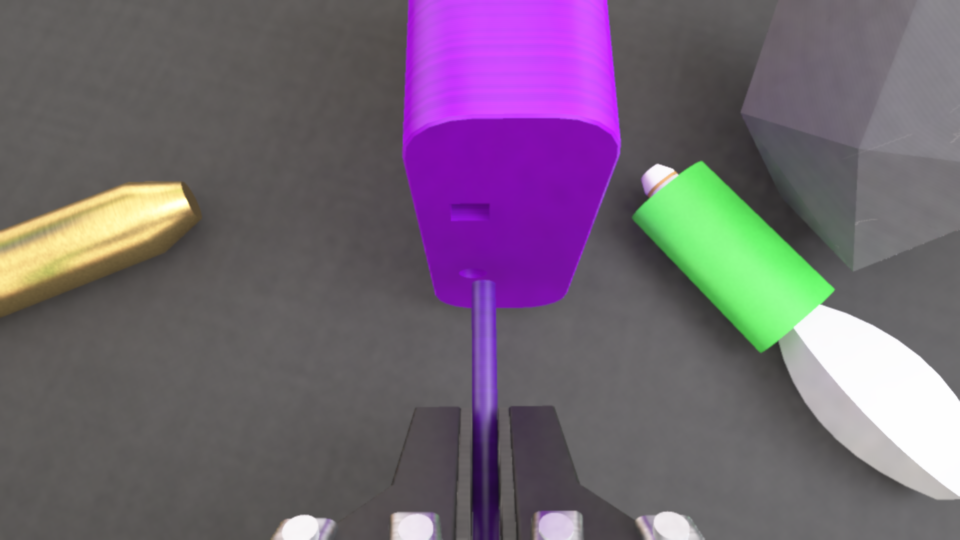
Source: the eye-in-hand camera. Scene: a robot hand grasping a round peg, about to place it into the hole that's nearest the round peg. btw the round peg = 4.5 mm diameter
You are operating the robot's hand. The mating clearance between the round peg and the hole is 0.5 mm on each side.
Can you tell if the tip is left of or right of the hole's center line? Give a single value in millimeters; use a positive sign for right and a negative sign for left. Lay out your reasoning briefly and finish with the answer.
Tip at (483, 284), hole at (473, 273)
Gap along the axis ≈ 3.9 mm
Pushed straight in, it lands at (483, 264)
Its miss has a component of 10.2 px right
Scale that way ≈ 5.13 px/mm
Offset = 10.2 / 5.13 = 2.0 mm
Answer: 2.0
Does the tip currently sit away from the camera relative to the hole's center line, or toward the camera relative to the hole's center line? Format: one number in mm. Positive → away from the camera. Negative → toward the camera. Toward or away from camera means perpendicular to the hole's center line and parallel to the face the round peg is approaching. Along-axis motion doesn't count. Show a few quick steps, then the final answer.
Tip at (483, 284), hole at (473, 273)
Gap along the axis ≈ 3.9 mm
Pushed straight in, it lands at (483, 264)
Its miss has a component of 8.6 px toward the camera
Scale that way ≈ 1.79 px/mm
Offset = 8.6 / 1.79 = 4.8 mm
Answer: -4.8
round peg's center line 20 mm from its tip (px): (484, 390)
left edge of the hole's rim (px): (459, 273)
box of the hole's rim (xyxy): [459, 268, 486, 277]
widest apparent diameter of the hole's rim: 27 px
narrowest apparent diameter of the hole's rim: 9 px
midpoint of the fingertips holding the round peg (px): (485, 435)
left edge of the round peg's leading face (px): (471, 284)
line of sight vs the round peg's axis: 71 deg
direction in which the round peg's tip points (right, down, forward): [-0.01, -0.94, 0.35]
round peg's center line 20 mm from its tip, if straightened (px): (484, 390)
